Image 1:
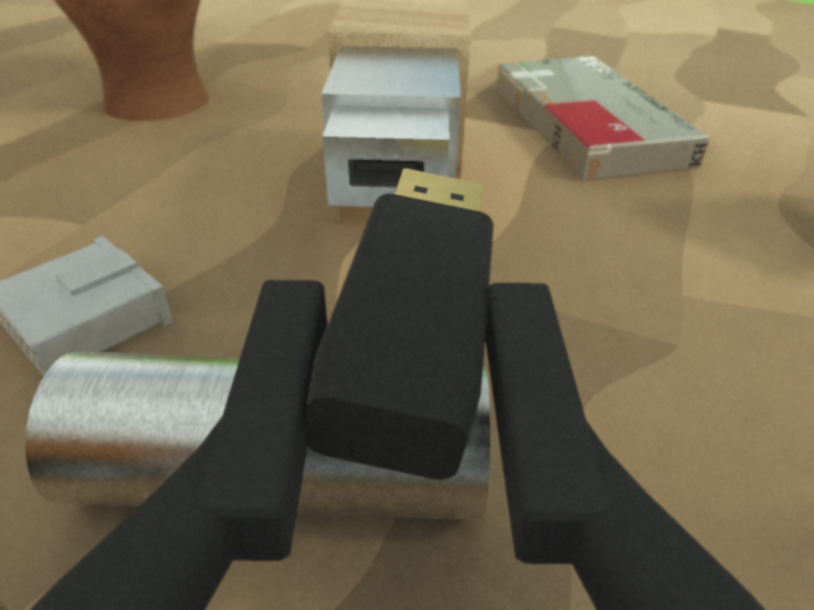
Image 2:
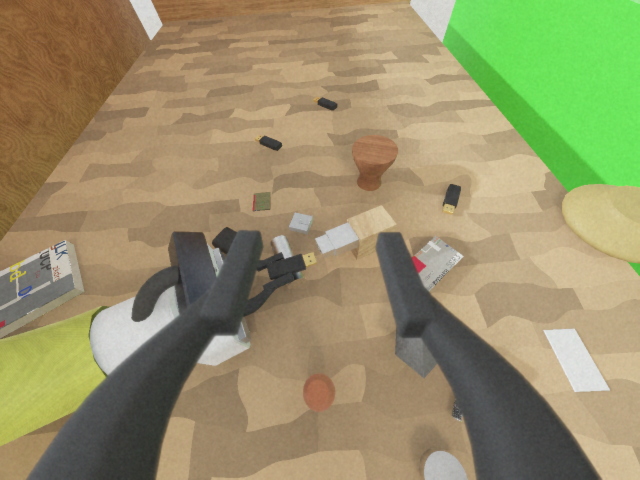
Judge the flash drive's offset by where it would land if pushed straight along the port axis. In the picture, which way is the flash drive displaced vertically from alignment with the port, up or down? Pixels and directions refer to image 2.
Down
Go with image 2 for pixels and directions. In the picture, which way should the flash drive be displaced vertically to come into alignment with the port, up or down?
Up
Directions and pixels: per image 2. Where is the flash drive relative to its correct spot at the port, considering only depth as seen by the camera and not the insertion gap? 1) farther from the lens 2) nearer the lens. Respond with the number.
2
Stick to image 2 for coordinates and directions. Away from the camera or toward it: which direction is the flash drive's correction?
Away from the camera.
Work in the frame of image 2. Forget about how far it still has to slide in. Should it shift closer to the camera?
No
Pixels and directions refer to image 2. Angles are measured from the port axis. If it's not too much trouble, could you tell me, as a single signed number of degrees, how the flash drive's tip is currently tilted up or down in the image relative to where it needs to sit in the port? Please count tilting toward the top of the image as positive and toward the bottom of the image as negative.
-6°
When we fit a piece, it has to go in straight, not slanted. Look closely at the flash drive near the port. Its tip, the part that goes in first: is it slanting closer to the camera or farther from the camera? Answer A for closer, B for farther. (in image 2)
A
